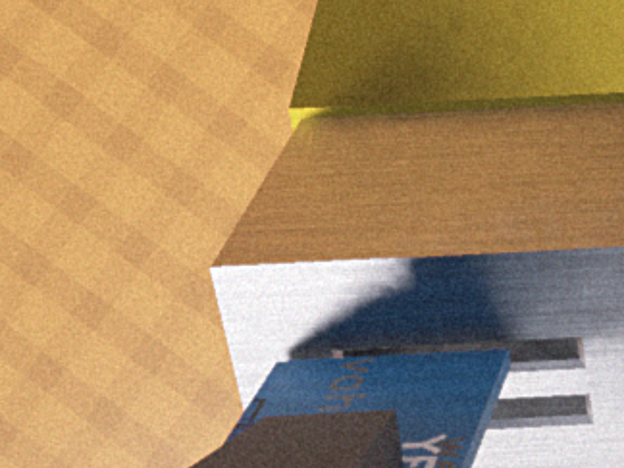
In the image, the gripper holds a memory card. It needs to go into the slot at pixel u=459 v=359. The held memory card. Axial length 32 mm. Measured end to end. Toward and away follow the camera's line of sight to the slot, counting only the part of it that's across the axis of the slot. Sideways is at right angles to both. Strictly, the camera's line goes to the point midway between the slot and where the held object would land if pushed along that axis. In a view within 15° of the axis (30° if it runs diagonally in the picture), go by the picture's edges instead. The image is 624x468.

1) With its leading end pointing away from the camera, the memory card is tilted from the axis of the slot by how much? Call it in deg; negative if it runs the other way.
6
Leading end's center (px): (394, 363)
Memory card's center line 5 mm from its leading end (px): (380, 390)
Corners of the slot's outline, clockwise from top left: (340, 355), (575, 342), (578, 363), (344, 375)
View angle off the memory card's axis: 35°
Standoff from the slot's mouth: 1 mm
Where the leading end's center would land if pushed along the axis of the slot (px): (398, 353)
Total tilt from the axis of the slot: 7°
